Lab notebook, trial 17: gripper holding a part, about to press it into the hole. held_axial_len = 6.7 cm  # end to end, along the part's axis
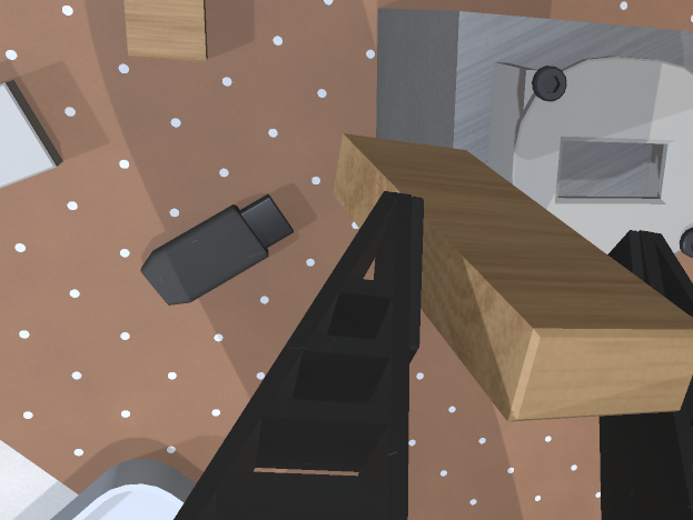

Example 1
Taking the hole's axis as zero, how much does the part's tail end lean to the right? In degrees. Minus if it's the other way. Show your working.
Leading end at [400, 170]
50 mm back along its center line: [538, 302]
If it were straight, that would be at [477, 257]
The difference has a component of 62.8 px to the right
At about 8.56 px/mm, that's 62.8 / 8.56 = 7.3 mm
Its tail end leans asin(7.3 / 50) = 8° that way, so its leading end points to the left
So: 8

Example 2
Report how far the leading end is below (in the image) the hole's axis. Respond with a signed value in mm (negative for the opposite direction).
-5.0

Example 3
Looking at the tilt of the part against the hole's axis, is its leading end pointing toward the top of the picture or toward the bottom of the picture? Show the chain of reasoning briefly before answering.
Leading end at [400, 170]
50 mm back along its center line: [538, 302]
If it were straight, that would be at [477, 257]
The difference has a component of 54.9 px toward the bottom of the picture
At about 8.38 px/mm, that's 54.9 / 8.38 = 6.6 mm
Its tail end leans asin(6.6 / 50) = 8° that way, so its leading end points toward the top of the picture
So: Up

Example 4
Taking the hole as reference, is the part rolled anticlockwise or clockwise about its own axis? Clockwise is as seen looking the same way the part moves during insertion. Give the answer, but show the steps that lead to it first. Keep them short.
Across its leading end, its midline runs from [395, 195] to [405, 144]
Matched to the hole, that would run from [399, 195] to [401, 144]
So it's rolled about 8° clockwise
So: Clockwise
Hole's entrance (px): [615, 171]
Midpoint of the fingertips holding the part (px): [513, 240]
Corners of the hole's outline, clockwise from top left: [564, 141], [670, 144], [662, 199], [559, 199]
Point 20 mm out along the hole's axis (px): [663, 193]
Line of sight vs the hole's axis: 27 degrees
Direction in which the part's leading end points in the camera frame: [-0.45, -0.43, 0.78]
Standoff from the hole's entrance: 10.2 mm
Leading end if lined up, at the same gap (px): [638, 182]
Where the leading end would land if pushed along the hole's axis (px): [390, 159]
